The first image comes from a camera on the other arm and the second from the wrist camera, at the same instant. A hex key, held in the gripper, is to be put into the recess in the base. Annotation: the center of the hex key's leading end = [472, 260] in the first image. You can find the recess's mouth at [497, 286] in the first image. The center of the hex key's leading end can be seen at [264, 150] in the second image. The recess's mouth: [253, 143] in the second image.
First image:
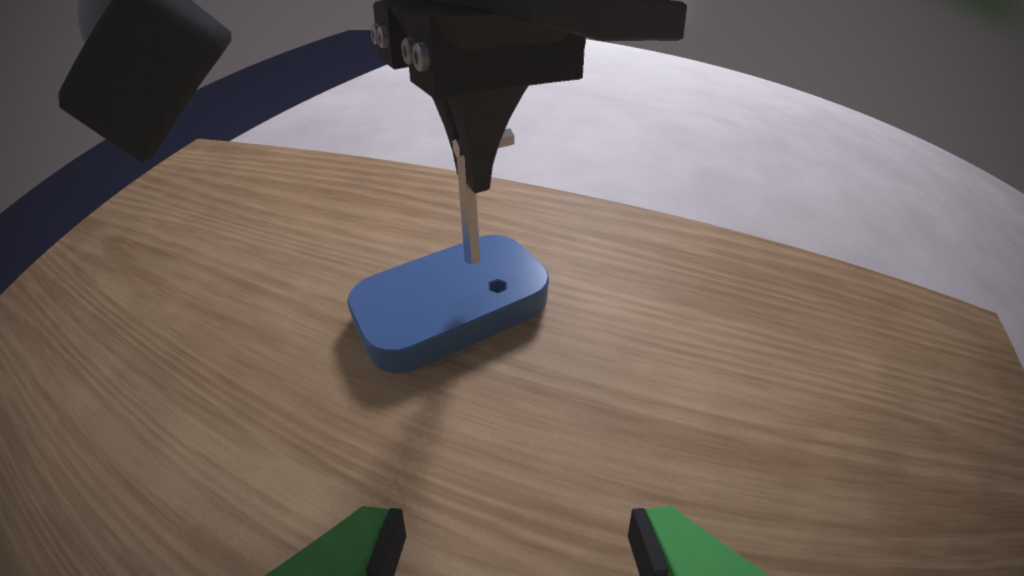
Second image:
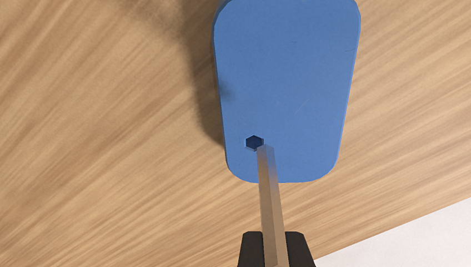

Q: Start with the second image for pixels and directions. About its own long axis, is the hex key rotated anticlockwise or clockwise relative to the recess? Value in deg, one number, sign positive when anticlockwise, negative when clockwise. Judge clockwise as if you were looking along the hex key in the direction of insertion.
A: -4

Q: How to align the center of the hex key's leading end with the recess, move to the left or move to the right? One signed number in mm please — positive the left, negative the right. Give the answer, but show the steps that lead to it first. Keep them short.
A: Tip at [264, 150], recess at [253, 143]
Gap along the axis ≈ 11.9 mm
Pushed straight in, it lands at [263, 125]
Its miss has a component of 10.2 px to the right
Scale that way ≈ 3.11 px/mm
Offset = 10.2 / 3.11 = 3.3 mm
Answer: 3.3

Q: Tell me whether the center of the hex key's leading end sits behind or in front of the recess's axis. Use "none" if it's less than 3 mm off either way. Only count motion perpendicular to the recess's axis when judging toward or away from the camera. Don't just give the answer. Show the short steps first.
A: The second image: tip at [264, 150], recess at [253, 143]
The first image: tip at [472, 260], recess at [497, 286]
Let g be the gap along the axis, d the offset away from the second image's camera, and s the offset to the right in the second image
s ≈ 3.3 mm
In the second image it looks 2.1 mm out along the axis: 0.64 g + 0.76 d - 0.02 s = 2.1
In the first image it looks -7.9 mm across the axis (right is positive): 0.86 d - 0.52 s = -7.9
Solving: g = 11.9 mm, d = -7.2 mm
Answer: in front

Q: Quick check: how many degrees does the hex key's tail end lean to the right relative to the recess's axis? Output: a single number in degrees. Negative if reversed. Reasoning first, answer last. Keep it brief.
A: Tip at [264, 150]
30 mm back along its center line: [273, 243]
If it were straight, that would be at [270, 243]
The difference has a component of 3.3 px to the right
At about 4.72 px/mm, that's 3.3 / 4.72 = 0.7 mm
Its tail end leans asin(0.7 / 30) = 1° that way, so its tip points to the left
Answer: 1
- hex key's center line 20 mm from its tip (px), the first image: [469, 206]
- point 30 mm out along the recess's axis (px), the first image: [497, 210]
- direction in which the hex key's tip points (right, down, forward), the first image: [-0.01, 0.76, 0.65]
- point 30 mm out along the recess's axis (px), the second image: [255, 218]
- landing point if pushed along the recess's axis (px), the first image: [474, 287]
